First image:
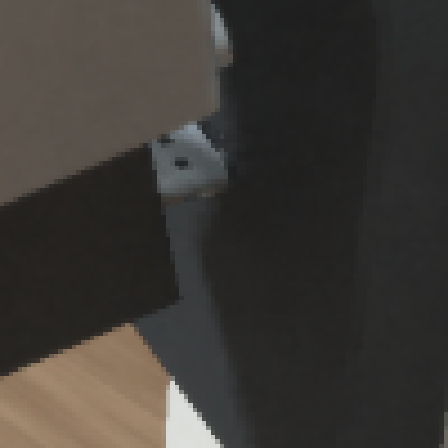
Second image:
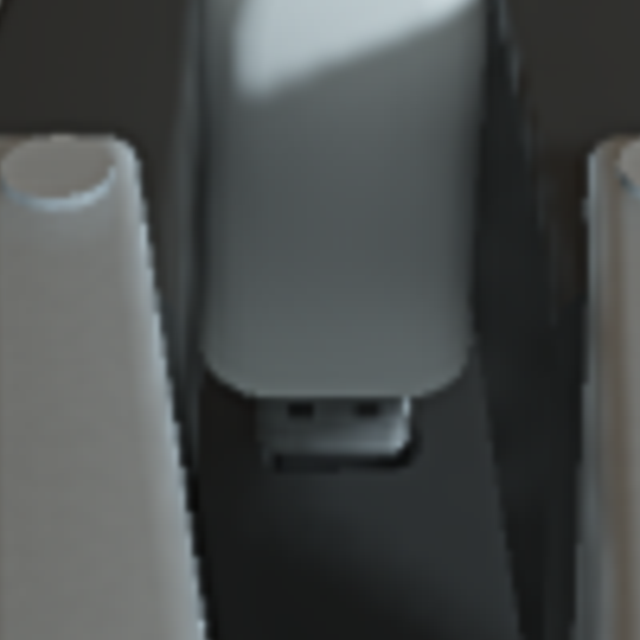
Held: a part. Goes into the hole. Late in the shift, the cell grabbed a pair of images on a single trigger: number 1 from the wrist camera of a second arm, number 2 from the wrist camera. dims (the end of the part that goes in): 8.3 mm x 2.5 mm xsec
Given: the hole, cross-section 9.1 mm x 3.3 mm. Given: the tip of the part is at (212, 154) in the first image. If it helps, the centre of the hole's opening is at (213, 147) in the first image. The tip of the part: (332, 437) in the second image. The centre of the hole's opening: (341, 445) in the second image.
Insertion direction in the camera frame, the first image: [0.96, -0.20, 0.21]
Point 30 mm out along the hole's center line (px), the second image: (352, 53)
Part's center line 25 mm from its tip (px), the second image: (341, 79)
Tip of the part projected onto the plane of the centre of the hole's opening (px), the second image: (332, 440)
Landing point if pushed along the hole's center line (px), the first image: (215, 154)
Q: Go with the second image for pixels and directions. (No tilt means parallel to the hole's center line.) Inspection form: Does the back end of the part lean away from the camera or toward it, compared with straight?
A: The back end leans 6.0° away from the camera.
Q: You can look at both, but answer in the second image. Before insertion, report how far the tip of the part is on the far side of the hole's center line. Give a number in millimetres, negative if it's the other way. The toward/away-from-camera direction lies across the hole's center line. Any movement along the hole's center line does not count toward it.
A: +0.3
